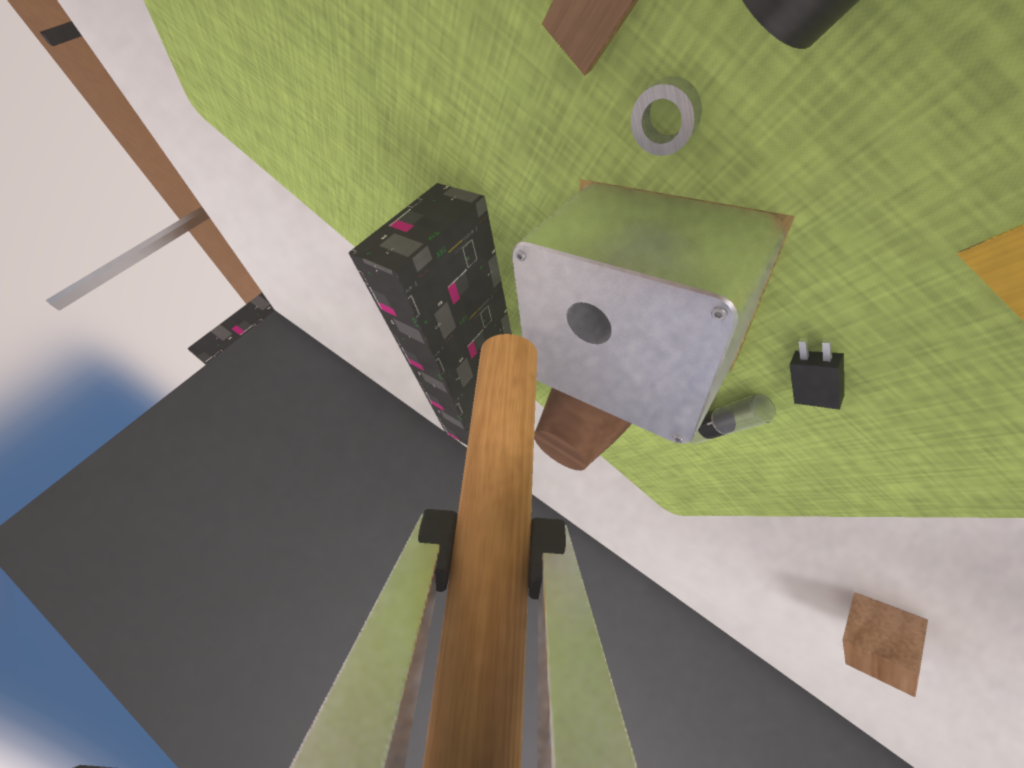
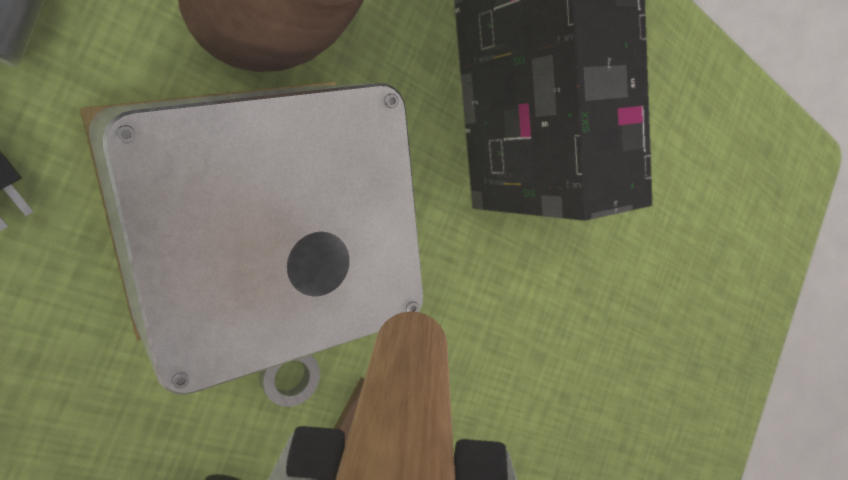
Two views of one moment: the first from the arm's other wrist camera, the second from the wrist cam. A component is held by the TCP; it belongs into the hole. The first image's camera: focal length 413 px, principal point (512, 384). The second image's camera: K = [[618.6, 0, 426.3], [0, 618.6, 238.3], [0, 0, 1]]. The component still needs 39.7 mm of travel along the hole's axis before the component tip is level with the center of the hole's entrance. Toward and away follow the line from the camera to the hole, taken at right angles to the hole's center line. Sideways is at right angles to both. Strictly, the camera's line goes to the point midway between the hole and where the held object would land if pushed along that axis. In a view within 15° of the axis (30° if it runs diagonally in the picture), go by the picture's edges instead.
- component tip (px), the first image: (509, 353)
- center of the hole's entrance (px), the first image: (588, 323)
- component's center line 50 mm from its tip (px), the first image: (495, 504)
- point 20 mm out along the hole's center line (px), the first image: (561, 355)
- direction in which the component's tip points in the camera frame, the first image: [0.07, -0.82, 0.57]
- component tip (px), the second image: (411, 346)
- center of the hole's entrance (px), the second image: (319, 264)
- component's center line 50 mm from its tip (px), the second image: (400, 442)
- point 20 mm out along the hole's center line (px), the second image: (346, 281)
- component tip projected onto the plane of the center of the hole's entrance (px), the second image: (347, 302)
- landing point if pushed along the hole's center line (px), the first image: (571, 287)
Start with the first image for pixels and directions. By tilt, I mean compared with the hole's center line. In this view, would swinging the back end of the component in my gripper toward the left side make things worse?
No
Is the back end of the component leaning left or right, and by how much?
Right, 30.0°
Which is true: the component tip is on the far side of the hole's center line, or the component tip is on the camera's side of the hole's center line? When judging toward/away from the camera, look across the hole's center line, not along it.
camera's side
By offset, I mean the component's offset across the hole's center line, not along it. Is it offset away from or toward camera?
Toward
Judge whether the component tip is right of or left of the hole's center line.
left
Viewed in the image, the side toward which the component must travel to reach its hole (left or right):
Right
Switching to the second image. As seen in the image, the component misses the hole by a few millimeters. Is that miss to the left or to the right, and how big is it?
To the right, 9 mm
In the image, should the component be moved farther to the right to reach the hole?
No
